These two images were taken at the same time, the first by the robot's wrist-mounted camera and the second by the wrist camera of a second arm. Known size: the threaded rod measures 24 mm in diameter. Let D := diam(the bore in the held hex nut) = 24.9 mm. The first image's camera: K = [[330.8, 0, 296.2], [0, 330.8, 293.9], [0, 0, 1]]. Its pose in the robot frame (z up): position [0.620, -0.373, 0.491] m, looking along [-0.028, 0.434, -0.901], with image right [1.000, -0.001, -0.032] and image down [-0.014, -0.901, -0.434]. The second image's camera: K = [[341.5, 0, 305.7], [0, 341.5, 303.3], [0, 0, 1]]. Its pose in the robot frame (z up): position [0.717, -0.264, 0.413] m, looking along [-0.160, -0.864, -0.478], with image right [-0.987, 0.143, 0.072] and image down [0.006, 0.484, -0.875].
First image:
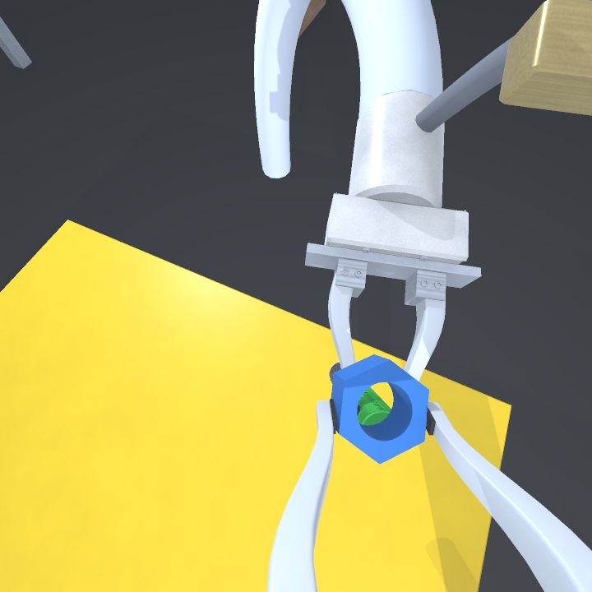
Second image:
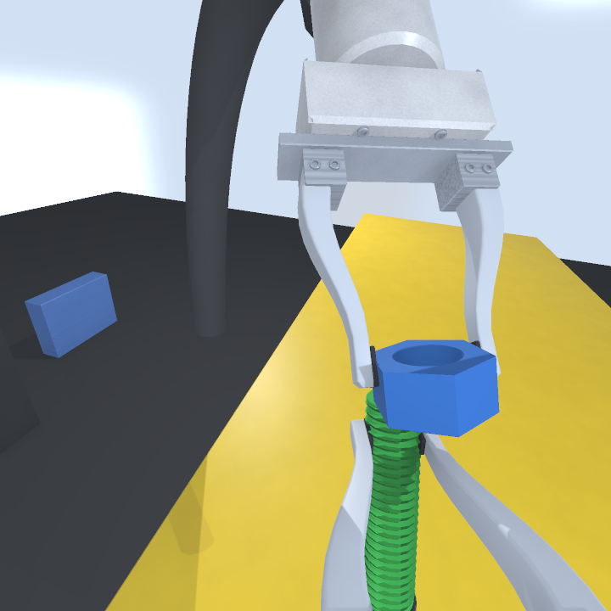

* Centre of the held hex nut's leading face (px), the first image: x=369, y=399
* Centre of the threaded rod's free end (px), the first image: x=383, y=434
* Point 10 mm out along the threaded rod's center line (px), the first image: x=388, y=442
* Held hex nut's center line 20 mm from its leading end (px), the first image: x=384, y=411
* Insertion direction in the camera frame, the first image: [0.02, 0.06, 1.00]
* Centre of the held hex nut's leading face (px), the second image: x=431, y=406
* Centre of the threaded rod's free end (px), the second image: x=393, y=396
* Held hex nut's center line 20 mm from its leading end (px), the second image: x=426, y=355
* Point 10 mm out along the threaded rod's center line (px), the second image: x=394, y=373
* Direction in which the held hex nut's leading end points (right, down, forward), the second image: [0.13, 0.98, 0.14]
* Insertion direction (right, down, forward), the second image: [0.00, 0.99, 0.12]
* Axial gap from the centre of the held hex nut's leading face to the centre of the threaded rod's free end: 3 mm
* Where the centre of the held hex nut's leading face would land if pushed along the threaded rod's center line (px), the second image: x=431, y=414
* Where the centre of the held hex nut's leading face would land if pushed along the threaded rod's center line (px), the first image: x=367, y=398

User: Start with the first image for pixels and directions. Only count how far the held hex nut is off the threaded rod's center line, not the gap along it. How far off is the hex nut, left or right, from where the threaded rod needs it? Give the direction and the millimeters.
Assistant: 7 mm left

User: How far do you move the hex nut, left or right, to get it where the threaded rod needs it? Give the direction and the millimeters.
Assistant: 7 mm right

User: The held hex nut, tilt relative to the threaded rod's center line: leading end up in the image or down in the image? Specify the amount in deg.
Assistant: 0°

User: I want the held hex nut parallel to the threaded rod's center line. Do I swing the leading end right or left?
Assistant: Right

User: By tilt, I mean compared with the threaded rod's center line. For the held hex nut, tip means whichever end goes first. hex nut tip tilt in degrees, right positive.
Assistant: -8

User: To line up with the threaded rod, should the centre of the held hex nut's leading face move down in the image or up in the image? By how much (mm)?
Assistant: Down, 18 mm

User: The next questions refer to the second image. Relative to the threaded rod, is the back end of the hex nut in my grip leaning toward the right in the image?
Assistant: No

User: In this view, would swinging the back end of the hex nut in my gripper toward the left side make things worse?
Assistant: Yes

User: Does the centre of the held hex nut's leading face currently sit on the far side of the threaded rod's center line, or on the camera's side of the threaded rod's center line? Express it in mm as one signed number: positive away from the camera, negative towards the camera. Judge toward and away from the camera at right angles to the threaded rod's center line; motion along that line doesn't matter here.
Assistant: -13
